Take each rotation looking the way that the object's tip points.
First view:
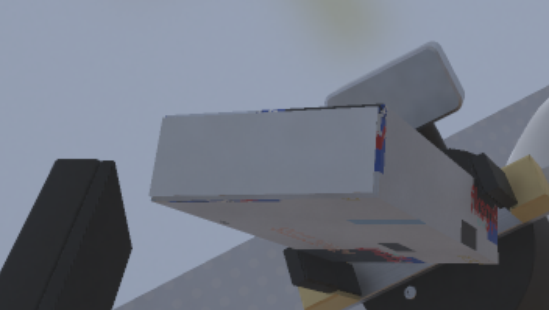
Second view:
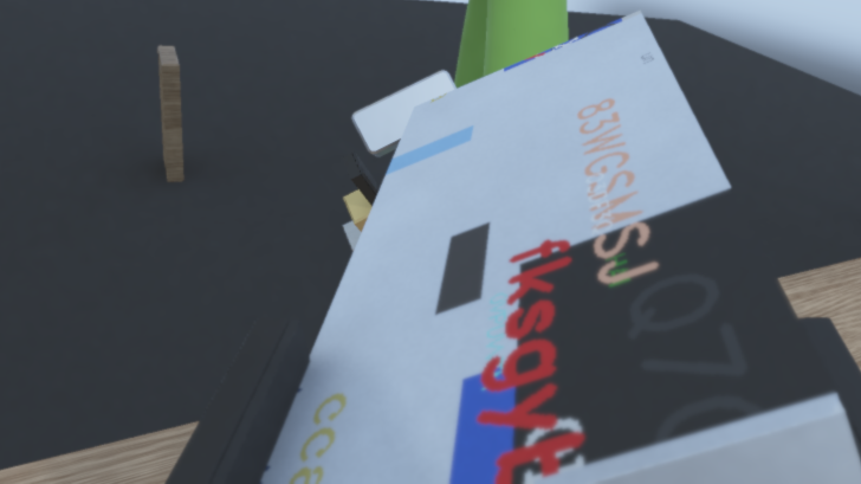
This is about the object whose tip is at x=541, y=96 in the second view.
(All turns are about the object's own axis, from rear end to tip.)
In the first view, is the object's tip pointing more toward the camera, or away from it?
toward

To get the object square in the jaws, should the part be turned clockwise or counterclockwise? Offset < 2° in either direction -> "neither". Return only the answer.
clockwise
